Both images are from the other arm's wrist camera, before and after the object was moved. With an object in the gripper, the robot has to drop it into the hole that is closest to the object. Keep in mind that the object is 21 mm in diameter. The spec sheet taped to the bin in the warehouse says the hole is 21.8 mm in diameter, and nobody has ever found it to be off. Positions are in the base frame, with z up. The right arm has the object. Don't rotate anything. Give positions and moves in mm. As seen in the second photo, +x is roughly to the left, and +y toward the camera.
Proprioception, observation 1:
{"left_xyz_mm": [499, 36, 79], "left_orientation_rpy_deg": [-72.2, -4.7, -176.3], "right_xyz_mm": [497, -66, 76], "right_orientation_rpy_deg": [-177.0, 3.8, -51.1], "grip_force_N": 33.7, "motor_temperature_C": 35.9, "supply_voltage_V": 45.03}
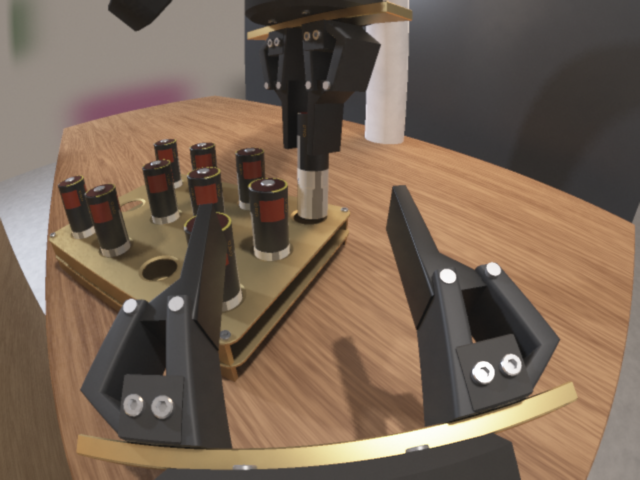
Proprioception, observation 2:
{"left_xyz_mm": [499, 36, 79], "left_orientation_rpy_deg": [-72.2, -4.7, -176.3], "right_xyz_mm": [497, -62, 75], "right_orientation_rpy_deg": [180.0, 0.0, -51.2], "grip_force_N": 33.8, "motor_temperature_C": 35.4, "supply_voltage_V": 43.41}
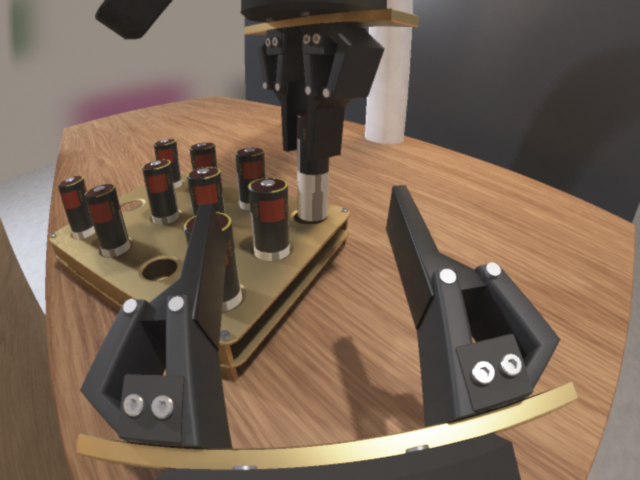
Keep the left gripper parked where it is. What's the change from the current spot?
[0, 0, 0]

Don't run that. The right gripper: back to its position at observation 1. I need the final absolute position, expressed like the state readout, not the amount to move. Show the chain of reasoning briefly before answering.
Now at [497, -62, 75]
Move by [0, -4, 1]
x: 497 + 0 = 497
y: -62 - 4 = -66
z: 75 + 1 = 76
Answer: [497, -66, 76]
